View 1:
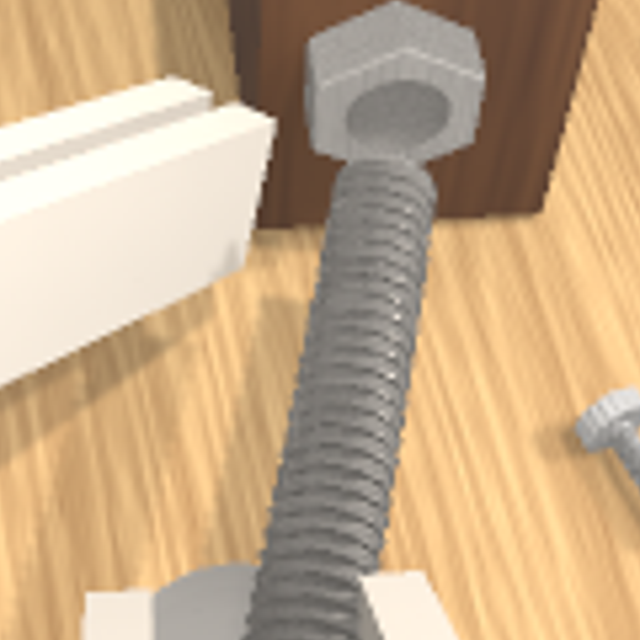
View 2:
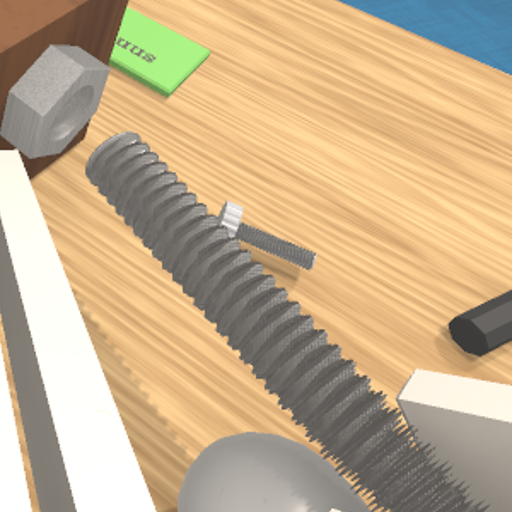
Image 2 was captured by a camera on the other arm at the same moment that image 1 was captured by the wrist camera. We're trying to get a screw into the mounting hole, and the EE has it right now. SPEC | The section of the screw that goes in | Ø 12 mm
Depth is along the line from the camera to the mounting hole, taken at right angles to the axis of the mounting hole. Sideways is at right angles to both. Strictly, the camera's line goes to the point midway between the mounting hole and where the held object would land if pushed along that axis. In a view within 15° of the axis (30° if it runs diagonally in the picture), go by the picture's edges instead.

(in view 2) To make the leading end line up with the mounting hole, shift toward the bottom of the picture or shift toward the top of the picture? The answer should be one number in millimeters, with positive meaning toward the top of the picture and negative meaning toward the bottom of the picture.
+1.8

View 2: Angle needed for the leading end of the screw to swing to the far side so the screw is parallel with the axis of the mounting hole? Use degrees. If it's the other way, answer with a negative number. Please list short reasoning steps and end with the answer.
If it were straight, the screw would be seen about 75° from end-on
It's seen about 64° from end-on
Its rear end leans 75 - 64 = 11° to the near side, so its leading end points to the far side
Answer: -11

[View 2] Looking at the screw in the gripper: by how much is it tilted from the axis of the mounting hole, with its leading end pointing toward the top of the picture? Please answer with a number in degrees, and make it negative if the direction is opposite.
+11

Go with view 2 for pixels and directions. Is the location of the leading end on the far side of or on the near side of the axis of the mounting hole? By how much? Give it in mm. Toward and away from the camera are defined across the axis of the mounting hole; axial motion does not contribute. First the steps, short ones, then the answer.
View 2: leading end at (110, 154), mounting hole at (71, 113)
View 1: leading end at (386, 185), mounting hole at (398, 116)
Let g be the gap along the axis, d the offset away from view 2's camera, and s the offset downward in view 2
s ≈ 1.8 mm
In view 2 it looks 9.5 mm out along the axis: 0.94 g + 0.33 d = 9.5
In view 1 it looks -2.9 mm across the axis (right is positive): 0.49 d - 0.87 s = -2.9
Solving: g = 11.1 mm, d = -2.7 mm
Answer: 2.7 mm to the near side

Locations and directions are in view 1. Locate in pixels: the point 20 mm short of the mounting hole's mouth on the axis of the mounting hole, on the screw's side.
(425, 252)

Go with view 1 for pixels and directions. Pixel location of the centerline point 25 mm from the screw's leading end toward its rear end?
(355, 368)

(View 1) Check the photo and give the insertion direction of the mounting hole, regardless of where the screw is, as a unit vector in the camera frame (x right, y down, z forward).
[-0.03, -0.83, 0.56]

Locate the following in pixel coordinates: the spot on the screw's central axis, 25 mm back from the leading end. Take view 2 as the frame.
(213, 269)

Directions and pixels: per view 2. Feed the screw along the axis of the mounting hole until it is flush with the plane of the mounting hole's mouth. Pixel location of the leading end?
(62, 118)

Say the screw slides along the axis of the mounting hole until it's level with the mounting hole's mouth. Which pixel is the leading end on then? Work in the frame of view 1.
(372, 113)

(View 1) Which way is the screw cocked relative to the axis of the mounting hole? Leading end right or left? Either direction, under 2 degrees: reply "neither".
Right

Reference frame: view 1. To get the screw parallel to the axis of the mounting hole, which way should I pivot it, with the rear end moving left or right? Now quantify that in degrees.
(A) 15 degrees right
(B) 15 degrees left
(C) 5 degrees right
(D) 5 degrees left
A
